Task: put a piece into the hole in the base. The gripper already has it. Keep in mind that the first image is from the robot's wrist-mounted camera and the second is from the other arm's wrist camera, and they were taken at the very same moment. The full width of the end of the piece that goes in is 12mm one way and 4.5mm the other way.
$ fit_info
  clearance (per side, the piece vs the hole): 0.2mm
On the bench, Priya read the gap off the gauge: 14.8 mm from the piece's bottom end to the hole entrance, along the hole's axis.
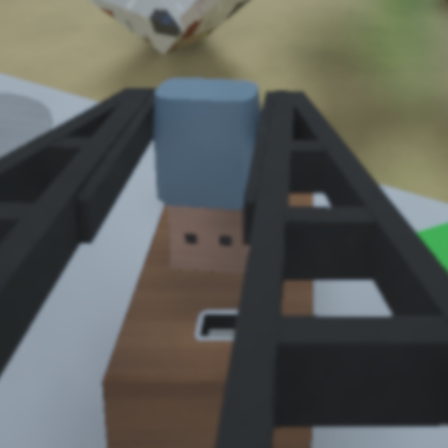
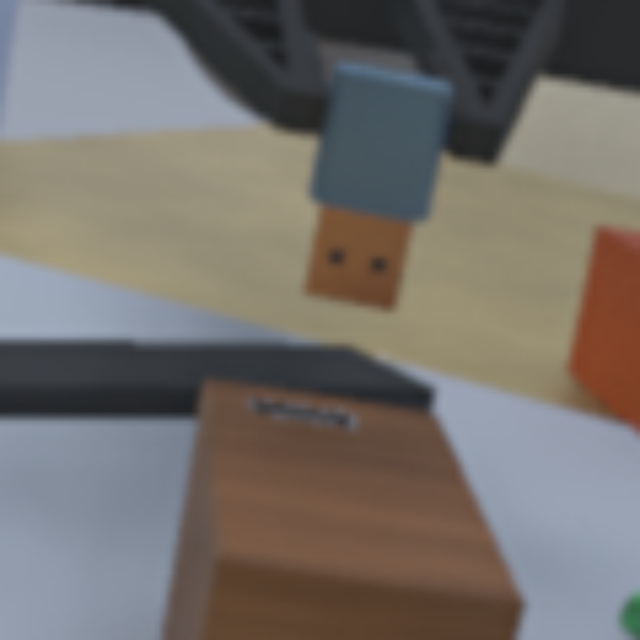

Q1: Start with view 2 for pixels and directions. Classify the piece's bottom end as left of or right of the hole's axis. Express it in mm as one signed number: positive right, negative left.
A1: 3
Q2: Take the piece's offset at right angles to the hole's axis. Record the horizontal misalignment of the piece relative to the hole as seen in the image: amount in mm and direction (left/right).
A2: 3 mm right
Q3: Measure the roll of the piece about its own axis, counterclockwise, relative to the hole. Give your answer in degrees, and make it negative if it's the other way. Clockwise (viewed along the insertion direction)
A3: -6
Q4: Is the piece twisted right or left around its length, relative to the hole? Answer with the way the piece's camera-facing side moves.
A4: left
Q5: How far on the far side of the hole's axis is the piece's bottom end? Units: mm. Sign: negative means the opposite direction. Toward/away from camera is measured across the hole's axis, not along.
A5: 3
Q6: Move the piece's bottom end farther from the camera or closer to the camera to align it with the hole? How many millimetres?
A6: 3 mm closer
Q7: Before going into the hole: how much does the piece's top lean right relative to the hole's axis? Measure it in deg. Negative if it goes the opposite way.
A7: 1
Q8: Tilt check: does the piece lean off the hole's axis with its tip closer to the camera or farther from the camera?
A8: farther
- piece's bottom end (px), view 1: (213, 262)
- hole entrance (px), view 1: (239, 325)
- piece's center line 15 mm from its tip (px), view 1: (210, 176)
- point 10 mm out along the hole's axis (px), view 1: (238, 274)
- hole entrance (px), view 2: (302, 413)
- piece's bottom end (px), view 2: (349, 300)
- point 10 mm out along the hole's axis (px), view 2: (316, 337)
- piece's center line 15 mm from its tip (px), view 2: (372, 185)
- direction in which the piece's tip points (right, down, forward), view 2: [-0.16, 0.93, 0.32]
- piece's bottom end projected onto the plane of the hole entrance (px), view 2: (328, 410)
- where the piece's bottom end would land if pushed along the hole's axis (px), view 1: (214, 339)
